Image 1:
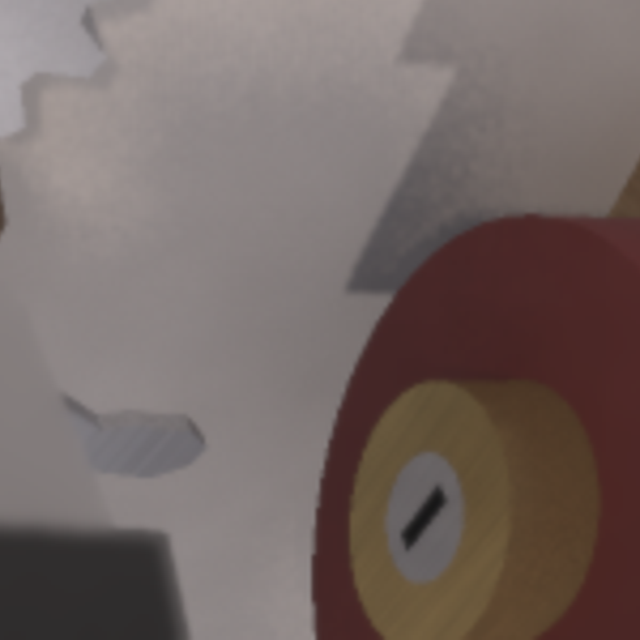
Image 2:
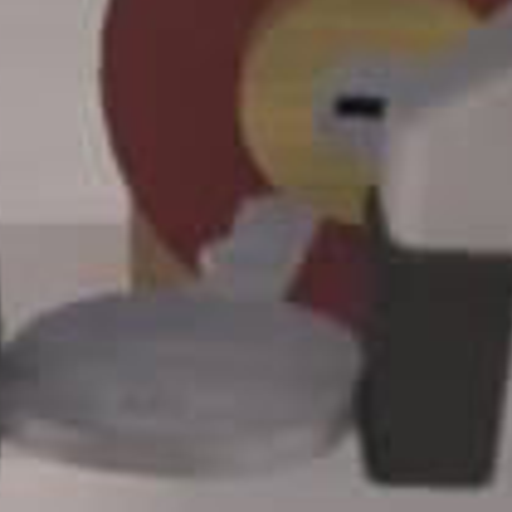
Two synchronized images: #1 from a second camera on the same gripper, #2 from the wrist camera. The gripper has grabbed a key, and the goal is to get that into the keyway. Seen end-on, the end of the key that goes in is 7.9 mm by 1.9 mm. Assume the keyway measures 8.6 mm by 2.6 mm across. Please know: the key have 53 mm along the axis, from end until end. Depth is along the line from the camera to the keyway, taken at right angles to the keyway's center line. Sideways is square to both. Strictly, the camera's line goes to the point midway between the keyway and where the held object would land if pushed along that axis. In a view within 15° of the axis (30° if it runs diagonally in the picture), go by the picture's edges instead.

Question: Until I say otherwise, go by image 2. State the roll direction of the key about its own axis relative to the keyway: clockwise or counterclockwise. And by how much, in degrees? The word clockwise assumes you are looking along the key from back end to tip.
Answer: 0°

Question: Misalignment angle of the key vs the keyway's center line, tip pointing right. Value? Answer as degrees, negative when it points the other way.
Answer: 10

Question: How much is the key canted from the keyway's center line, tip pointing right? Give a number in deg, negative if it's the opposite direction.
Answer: 10

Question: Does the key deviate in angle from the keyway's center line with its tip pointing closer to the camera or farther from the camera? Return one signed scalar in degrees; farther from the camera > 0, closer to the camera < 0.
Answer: 5

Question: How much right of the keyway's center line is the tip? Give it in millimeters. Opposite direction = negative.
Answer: -10

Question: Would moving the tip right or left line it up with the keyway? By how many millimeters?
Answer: Right, 10 mm

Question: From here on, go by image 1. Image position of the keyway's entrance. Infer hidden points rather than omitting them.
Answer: x=423, y=517

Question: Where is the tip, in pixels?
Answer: x=197, y=448

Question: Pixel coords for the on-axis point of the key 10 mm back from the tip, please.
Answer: x=101, y=434

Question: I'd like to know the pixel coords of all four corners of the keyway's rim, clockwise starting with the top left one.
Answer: x=439, y=481, x=448, y=501, x=408, y=552, x=400, y=533

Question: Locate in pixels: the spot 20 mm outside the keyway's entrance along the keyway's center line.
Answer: x=247, y=521

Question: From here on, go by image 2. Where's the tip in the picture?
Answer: x=281, y=205

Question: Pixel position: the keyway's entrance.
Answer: x=374, y=107

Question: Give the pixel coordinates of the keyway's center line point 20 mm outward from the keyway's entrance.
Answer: x=385, y=169

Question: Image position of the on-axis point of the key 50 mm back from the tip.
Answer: x=143, y=437

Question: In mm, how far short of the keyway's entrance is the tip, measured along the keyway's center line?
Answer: 29 mm

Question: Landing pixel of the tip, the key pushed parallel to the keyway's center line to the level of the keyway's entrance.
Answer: x=281, y=109

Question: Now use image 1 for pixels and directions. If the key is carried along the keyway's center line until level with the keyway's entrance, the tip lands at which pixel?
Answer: x=469, y=449

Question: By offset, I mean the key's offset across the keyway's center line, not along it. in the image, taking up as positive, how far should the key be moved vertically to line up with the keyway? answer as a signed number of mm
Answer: -7 mm
